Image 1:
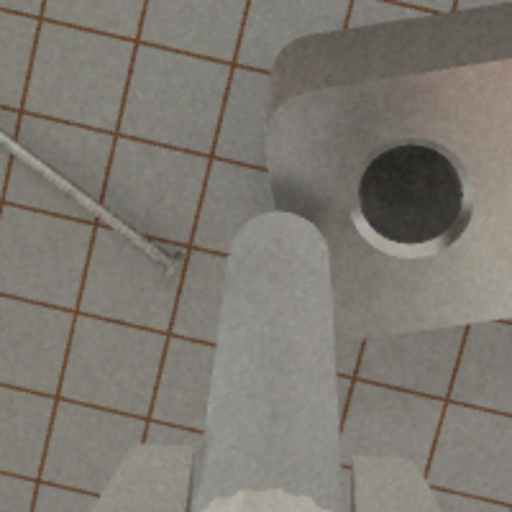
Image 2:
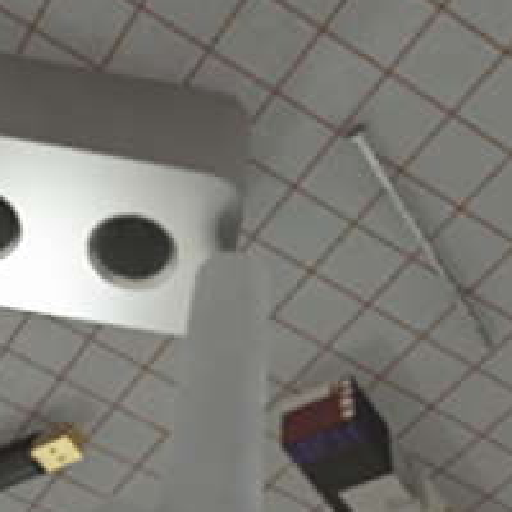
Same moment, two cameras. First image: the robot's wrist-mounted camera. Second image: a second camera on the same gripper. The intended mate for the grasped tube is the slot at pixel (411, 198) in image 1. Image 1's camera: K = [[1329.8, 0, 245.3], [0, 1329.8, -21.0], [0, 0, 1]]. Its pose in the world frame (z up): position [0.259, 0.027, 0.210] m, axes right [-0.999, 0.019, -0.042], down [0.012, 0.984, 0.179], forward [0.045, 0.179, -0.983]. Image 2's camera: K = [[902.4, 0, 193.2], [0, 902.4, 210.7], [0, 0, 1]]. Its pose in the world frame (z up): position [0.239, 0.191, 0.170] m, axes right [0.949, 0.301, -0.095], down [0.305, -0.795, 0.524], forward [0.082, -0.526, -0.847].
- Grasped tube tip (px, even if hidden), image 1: (278, 256)
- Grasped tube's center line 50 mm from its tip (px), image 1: (271, 448)
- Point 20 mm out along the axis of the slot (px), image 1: (424, 252)
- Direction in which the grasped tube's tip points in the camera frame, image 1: [0.04, -0.18, 0.98]
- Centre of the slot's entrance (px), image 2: (131, 253)
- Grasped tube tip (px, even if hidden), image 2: (232, 280)
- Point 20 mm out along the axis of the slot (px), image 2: (113, 319)
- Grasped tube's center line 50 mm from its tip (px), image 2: (209, 500)
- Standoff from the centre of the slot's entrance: 7 mm
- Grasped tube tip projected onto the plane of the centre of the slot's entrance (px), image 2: (234, 259)
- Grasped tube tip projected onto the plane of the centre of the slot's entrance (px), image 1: (279, 238)
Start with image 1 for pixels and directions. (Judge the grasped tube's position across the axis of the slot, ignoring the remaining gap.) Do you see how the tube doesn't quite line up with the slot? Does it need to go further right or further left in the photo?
It needs to go further right.
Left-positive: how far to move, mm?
-19 mm
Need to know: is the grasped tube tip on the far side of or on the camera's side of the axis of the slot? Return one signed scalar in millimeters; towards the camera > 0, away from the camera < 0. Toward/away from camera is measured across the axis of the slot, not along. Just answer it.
-4
